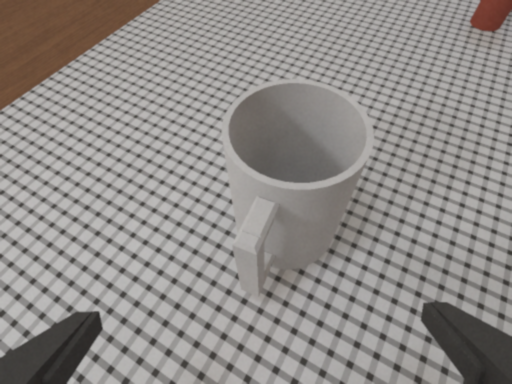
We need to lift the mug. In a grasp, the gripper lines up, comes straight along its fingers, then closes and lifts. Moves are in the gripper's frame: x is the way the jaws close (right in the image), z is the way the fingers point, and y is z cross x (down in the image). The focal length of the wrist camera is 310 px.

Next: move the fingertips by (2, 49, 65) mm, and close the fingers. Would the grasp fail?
Yes

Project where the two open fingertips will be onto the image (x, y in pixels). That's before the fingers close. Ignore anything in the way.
(176, 314) and (352, 309)

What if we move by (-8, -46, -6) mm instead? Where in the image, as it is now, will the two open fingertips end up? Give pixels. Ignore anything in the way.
(23, 177) and (422, 165)

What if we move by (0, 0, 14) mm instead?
(120, 292) and (400, 285)

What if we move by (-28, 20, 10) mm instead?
(46, 348) and (319, 341)

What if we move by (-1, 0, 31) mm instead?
(135, 266) and (378, 260)

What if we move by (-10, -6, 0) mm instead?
(66, 302) and (391, 293)

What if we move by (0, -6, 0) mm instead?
(98, 303) and (423, 294)
